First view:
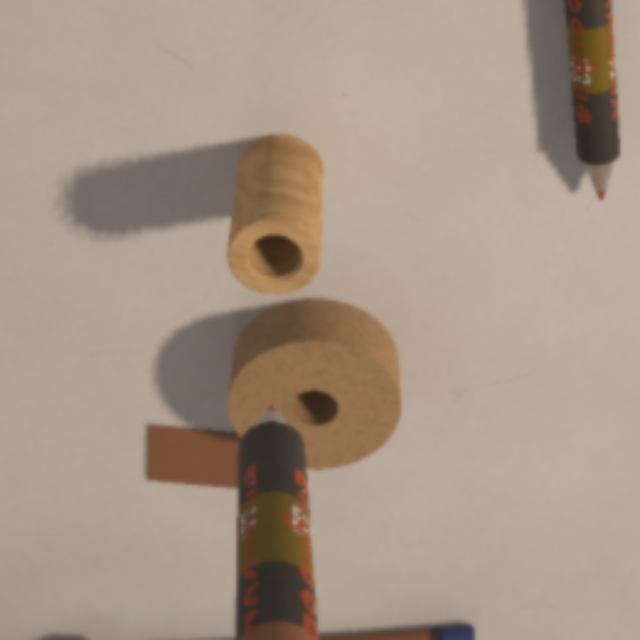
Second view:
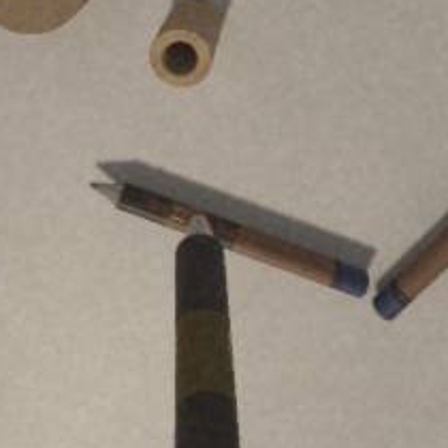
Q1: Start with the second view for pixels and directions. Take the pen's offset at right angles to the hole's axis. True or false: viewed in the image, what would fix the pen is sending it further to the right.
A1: False
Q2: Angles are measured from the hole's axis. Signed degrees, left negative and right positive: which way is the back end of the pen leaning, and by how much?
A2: +10°
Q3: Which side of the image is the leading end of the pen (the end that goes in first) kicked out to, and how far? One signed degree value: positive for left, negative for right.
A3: 10°
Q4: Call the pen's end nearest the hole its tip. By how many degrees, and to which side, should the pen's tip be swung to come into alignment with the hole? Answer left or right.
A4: 10 degrees, right
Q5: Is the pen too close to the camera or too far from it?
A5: Too far
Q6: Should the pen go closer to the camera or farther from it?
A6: Closer
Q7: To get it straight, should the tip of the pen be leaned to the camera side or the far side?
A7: Lean it 6° to the far side.
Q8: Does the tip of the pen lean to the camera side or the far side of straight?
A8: It leans to the camera side, by 6°.
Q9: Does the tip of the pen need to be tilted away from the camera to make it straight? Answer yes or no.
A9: yes
